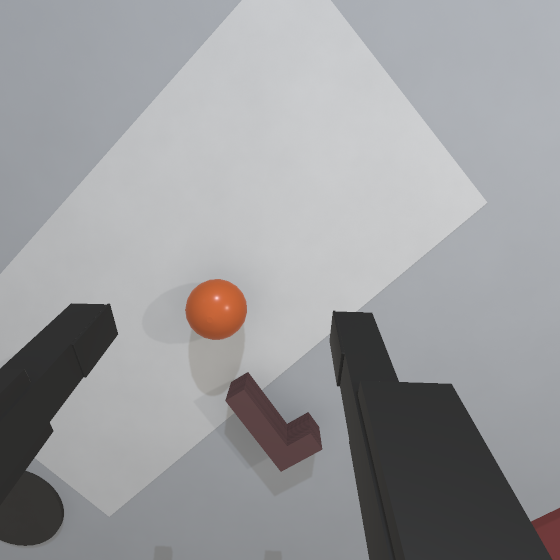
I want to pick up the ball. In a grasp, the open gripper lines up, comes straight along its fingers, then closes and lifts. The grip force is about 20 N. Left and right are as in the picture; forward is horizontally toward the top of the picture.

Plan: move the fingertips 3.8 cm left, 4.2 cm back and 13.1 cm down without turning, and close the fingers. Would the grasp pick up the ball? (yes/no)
yes
